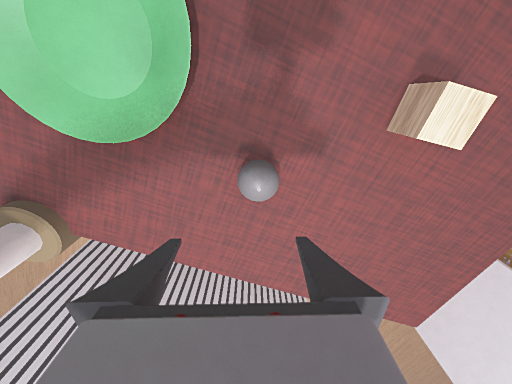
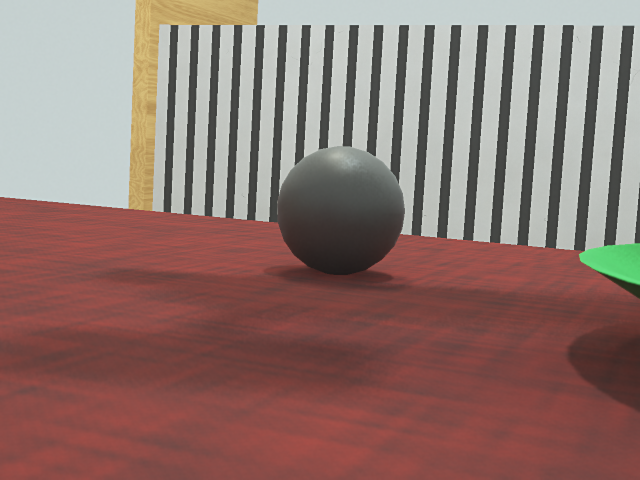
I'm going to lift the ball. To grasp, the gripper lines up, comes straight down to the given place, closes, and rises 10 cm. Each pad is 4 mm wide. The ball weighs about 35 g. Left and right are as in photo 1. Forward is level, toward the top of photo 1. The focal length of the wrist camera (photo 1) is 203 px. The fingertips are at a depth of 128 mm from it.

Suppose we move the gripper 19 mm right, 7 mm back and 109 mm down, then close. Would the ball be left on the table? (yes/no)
no

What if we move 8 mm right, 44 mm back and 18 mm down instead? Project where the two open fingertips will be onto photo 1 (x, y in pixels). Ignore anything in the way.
(206, 269) and (296, 267)

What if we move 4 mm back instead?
(182, 245) and (295, 243)

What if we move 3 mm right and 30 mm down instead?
(197, 215) and (291, 214)

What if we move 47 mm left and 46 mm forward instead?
(78, 171) and (215, 169)

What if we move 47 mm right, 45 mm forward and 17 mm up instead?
(257, 184) and (411, 182)

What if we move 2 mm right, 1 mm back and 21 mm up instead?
(172, 266) and (305, 264)

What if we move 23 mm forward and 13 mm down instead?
(182, 199) and (294, 197)

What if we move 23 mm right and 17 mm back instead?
(219, 260) and (327, 258)
